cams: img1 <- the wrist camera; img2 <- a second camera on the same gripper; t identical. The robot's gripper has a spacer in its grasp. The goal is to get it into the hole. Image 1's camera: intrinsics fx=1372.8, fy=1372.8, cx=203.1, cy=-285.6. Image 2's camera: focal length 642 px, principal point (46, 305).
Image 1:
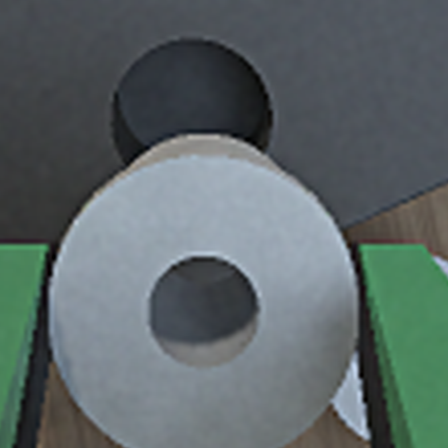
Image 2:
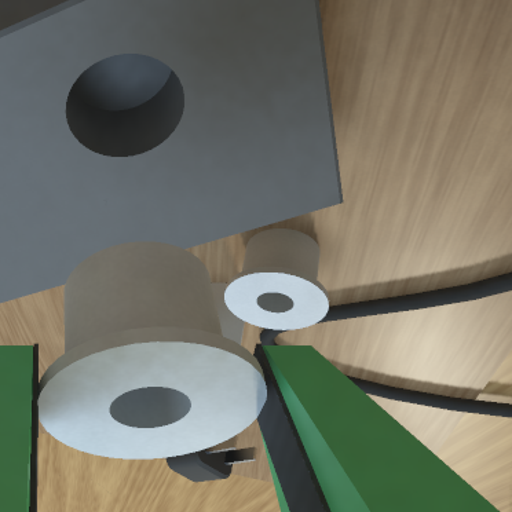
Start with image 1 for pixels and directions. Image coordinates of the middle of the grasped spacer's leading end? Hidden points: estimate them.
(203, 234)
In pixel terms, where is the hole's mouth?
(191, 119)
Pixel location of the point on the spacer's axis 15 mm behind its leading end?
(203, 294)
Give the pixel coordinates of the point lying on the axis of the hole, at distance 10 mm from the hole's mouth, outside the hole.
(190, 141)
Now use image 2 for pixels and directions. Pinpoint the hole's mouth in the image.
(124, 109)
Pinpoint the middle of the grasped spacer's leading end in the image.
(136, 293)
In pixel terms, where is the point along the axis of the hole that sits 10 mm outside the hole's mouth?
(129, 141)
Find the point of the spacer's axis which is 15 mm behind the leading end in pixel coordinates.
(147, 382)
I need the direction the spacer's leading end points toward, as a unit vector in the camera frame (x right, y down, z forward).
[0.00, -0.77, 0.63]
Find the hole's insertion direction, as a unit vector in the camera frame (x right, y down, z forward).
[0.00, -0.77, 0.63]
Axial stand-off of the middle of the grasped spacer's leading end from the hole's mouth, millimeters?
44.2 mm
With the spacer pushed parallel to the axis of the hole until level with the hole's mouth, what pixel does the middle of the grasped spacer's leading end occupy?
(115, 112)
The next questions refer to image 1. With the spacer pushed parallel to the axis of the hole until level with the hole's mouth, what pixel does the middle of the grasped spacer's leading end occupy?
(203, 113)
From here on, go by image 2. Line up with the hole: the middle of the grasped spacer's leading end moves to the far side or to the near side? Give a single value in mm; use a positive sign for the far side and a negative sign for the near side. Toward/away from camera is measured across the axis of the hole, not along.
-0.5
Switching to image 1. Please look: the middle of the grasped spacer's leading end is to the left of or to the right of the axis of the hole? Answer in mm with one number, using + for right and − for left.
+1.6
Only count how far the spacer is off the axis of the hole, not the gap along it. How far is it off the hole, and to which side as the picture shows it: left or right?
1.6 mm to the right
